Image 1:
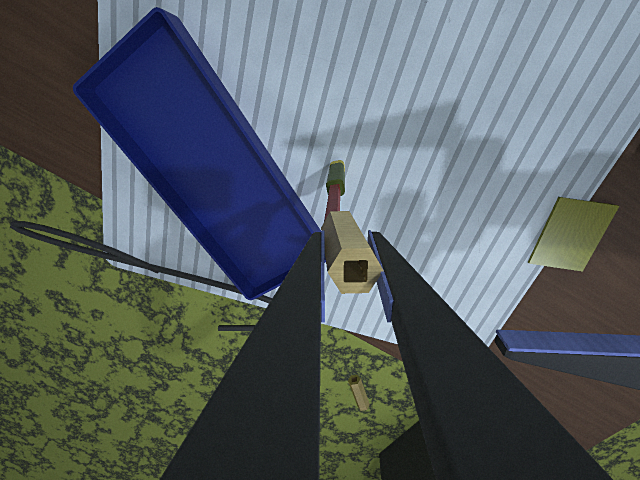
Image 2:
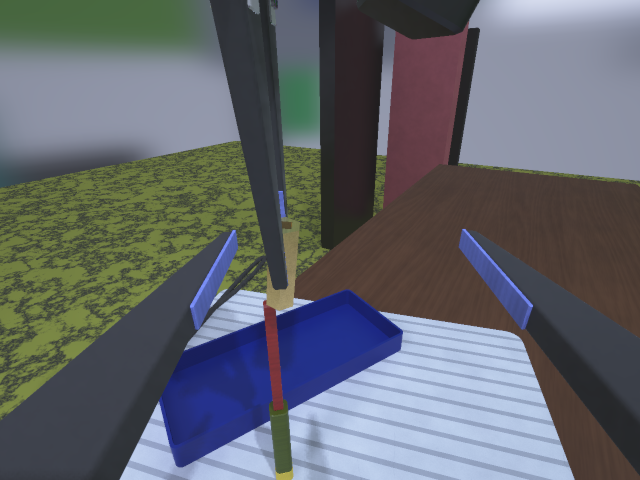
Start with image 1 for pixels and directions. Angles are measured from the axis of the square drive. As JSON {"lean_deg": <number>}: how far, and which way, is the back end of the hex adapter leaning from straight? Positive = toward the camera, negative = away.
{"lean_deg": 7}
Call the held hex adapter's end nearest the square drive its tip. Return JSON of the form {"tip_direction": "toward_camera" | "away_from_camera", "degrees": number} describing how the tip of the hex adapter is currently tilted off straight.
{"tip_direction": "away_from_camera", "degrees": 7}
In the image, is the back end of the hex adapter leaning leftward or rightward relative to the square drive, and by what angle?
Rightward, 6°
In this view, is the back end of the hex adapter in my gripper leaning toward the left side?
No
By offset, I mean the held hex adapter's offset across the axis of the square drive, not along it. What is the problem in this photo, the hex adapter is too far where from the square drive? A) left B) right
B
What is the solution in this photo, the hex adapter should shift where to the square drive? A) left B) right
A
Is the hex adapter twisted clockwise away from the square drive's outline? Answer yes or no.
Yes
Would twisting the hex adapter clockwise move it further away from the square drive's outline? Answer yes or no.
Yes
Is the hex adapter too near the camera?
Yes
